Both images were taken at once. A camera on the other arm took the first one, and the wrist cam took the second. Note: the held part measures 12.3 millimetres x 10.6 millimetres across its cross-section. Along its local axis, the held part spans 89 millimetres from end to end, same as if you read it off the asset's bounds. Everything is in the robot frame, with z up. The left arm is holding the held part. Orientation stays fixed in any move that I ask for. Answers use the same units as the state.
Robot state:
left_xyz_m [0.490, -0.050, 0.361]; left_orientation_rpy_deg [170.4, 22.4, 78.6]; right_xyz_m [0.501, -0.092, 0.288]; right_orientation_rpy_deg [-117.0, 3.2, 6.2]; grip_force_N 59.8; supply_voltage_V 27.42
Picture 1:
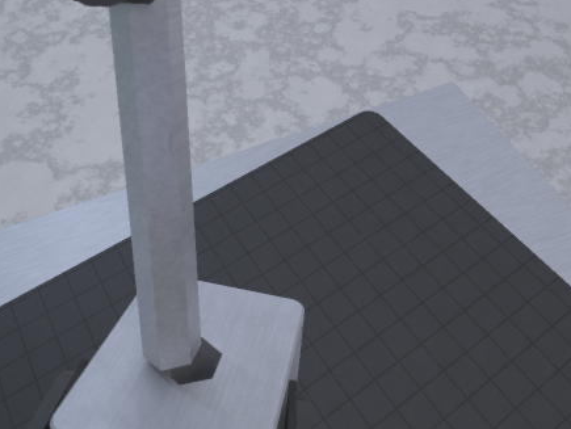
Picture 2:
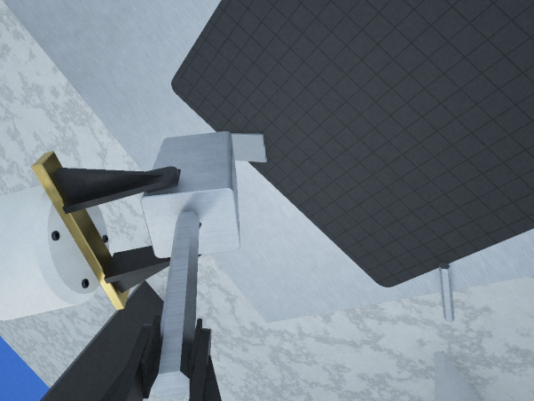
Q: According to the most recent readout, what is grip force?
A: 59.8 N
